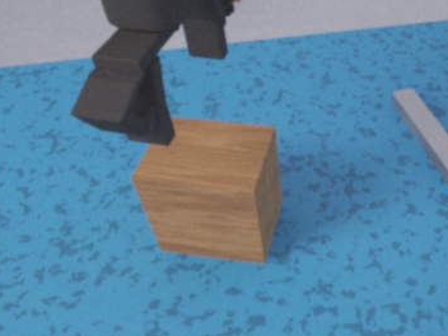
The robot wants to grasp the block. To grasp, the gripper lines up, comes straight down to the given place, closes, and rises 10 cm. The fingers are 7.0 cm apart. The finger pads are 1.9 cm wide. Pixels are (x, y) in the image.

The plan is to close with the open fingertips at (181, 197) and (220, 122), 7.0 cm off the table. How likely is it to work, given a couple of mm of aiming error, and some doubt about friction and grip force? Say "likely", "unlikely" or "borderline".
borderline
